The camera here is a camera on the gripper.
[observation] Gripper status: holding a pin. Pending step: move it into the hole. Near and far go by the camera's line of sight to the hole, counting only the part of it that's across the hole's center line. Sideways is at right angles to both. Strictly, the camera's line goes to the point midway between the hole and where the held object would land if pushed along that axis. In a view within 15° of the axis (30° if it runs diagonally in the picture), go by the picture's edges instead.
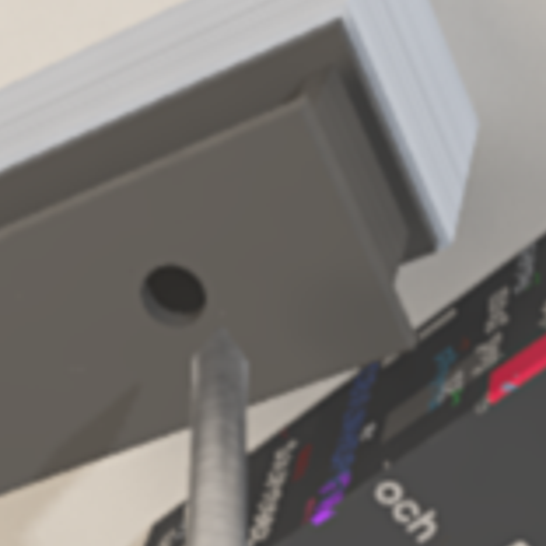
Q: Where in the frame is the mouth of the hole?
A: x=173, y=296

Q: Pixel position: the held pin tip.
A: x=220, y=329

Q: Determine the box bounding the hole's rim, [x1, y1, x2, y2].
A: [140, 264, 206, 327]

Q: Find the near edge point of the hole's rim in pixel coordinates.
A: x=185, y=268

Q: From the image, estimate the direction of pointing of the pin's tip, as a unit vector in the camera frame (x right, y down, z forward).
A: [0.02, -0.63, 0.78]

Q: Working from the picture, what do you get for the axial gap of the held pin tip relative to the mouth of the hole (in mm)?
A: 10.4

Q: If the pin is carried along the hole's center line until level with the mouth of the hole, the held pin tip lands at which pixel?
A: x=239, y=283

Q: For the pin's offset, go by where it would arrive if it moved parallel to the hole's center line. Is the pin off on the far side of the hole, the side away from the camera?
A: No

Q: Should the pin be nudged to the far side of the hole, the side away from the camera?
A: Yes

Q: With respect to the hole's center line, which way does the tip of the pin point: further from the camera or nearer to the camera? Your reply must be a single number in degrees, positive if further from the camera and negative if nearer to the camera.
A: 5

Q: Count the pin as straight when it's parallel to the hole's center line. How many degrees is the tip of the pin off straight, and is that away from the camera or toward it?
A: 5°, away from the camera

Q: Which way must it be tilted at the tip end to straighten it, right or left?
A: right

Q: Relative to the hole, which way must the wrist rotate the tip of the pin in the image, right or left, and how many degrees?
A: Right, 9 degrees
